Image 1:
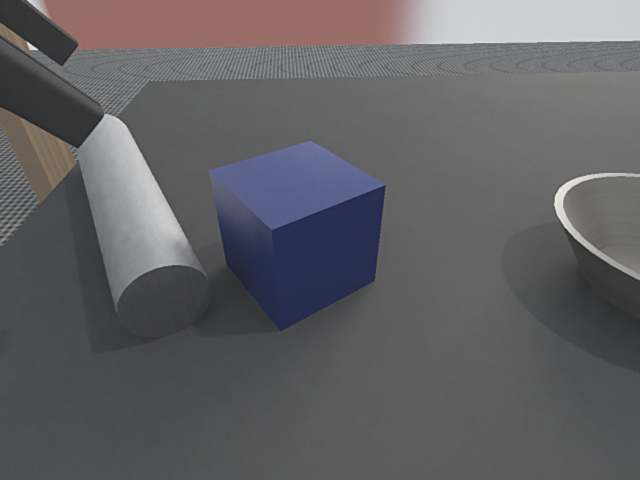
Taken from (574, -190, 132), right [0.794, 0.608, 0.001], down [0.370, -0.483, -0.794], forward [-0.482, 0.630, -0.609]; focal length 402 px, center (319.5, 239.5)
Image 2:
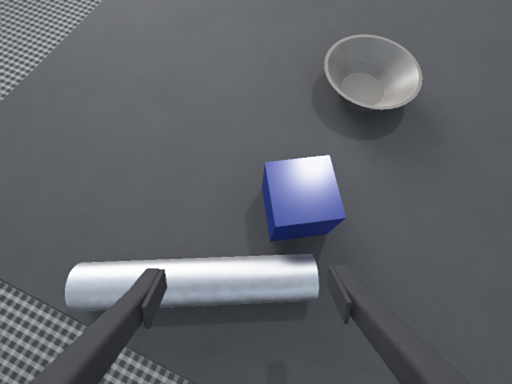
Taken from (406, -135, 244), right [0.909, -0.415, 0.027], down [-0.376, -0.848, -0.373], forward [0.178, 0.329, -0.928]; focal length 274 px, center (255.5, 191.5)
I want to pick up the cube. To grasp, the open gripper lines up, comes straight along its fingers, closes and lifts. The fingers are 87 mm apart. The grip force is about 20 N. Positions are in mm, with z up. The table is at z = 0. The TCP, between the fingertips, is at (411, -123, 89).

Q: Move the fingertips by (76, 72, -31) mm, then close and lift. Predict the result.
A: The fingers miss it, and close on air.

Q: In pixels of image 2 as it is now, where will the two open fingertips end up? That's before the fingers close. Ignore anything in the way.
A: (243, 150) and (354, 149)
